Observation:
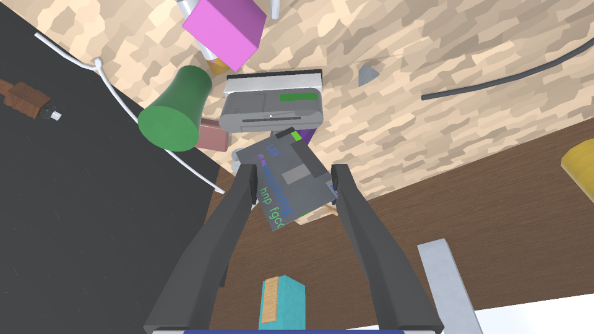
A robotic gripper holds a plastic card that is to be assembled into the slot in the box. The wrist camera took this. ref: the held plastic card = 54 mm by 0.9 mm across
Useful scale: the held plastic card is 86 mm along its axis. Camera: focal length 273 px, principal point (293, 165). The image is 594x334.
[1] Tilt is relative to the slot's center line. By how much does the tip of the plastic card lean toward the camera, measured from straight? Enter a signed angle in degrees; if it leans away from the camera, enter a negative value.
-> -9°
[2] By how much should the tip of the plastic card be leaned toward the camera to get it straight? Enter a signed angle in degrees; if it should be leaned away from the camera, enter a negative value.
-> 9°
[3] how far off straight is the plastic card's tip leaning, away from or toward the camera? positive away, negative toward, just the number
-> +9°
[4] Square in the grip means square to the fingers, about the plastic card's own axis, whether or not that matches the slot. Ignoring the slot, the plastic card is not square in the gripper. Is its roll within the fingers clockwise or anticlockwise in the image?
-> Anticlockwise
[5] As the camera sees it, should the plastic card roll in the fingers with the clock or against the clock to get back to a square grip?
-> with the clock
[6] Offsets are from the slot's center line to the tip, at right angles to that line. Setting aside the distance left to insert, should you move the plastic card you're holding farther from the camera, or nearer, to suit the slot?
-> Farther
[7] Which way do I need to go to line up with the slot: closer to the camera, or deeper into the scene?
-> Deeper into the scene.
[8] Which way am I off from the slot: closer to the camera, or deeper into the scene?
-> Closer to the camera.
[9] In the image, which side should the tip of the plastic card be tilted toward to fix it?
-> Right
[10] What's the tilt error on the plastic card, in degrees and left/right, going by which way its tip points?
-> 25° left
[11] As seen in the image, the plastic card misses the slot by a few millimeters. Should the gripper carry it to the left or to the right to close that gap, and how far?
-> To the right, 4 mm
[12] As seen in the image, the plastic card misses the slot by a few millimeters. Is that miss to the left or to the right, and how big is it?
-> To the left, 4 mm
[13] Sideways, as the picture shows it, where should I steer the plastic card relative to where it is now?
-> Further right
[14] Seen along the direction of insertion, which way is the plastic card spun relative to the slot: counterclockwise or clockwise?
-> It's spun counterclockwise.
